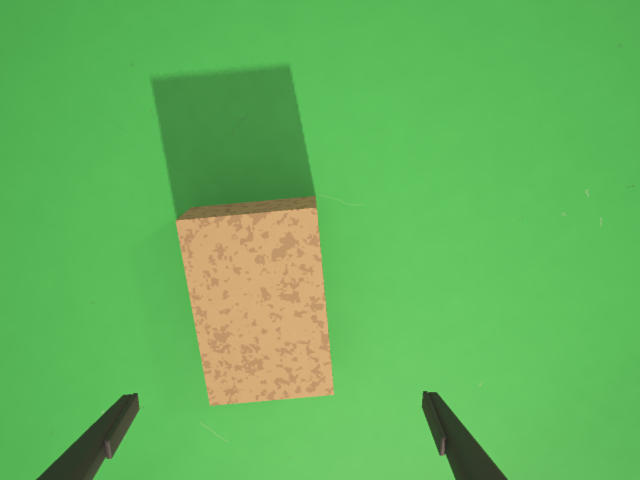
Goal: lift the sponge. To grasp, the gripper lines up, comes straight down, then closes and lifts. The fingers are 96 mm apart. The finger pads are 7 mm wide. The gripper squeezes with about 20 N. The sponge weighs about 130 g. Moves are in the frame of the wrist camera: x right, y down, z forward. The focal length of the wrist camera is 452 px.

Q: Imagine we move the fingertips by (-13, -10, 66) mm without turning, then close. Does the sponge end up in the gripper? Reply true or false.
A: true

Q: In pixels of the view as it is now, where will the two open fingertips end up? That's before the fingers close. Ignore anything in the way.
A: (167, 331) and (365, 330)

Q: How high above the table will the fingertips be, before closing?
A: 24 mm

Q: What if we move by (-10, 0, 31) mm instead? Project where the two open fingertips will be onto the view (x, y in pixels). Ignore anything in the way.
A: (144, 373) and (380, 371)

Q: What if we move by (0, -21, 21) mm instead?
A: (160, 327) and (408, 326)

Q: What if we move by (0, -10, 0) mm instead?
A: (139, 371) and (422, 369)

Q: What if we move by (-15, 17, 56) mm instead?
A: (155, 394) and (362, 392)

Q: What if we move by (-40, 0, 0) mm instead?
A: (19, 400) and (303, 398)

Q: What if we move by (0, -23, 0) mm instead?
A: (139, 331) and (422, 330)

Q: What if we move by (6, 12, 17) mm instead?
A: (171, 415) and (426, 413)

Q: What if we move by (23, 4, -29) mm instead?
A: (182, 454) and (529, 450)
